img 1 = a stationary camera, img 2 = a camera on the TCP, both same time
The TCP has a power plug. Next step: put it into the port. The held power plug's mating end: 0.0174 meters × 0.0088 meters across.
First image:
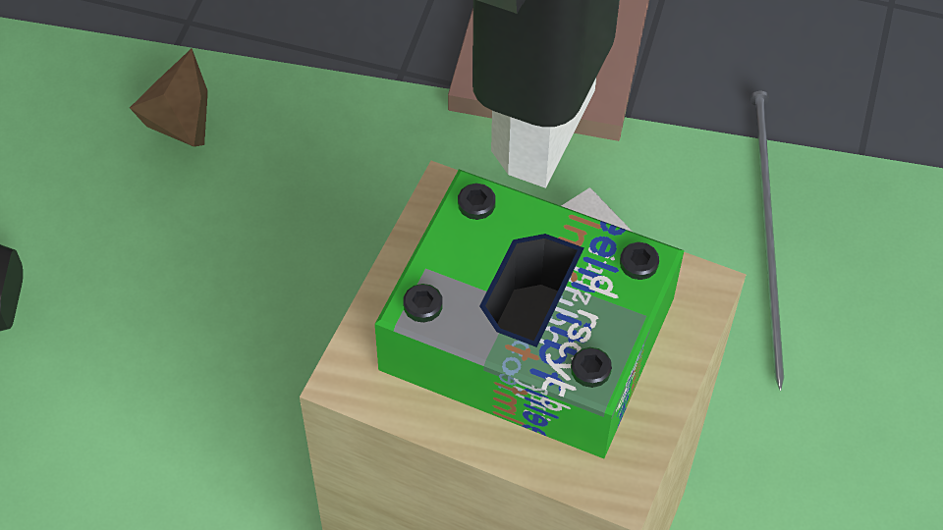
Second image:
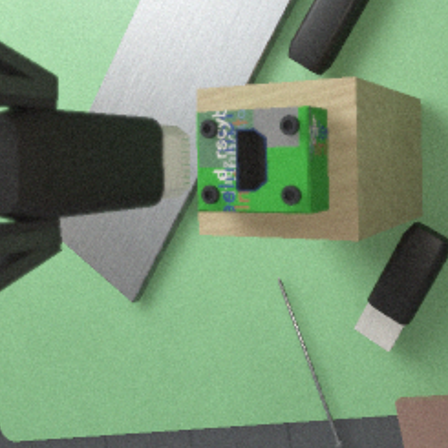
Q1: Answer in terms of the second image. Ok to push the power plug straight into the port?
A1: Yes. It's lined up and straight, so guide it straight in.
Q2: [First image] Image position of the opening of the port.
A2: [528, 284]
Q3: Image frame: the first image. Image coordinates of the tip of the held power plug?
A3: [539, 128]
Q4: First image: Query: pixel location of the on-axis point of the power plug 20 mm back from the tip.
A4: [546, 29]
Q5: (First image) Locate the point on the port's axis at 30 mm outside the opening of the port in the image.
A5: [536, 170]
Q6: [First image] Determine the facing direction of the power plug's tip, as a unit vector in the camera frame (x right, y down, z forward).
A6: [-0.01, 0.53, 0.85]
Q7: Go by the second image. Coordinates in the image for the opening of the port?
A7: [251, 160]
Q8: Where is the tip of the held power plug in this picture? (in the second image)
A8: [175, 161]
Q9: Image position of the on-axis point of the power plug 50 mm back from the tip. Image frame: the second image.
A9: [7, 164]
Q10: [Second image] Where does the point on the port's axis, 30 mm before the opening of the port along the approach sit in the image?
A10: [196, 161]
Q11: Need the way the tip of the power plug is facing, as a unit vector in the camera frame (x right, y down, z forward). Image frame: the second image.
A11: [0.42, -0.01, 0.91]
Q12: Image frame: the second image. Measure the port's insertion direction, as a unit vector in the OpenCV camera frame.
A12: [0.42, -0.01, 0.91]
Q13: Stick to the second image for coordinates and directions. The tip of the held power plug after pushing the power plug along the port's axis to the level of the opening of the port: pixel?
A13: [251, 160]
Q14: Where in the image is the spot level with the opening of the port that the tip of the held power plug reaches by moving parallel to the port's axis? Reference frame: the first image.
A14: [528, 284]
